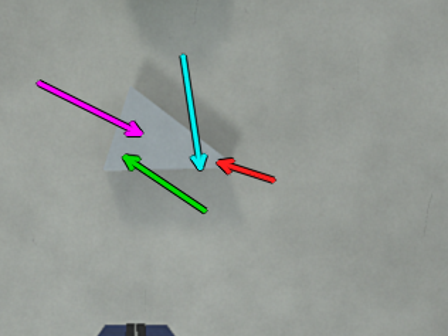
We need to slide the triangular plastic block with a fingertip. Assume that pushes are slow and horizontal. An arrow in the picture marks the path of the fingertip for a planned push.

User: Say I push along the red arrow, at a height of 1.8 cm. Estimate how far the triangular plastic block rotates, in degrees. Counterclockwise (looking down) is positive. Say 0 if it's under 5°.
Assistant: 0
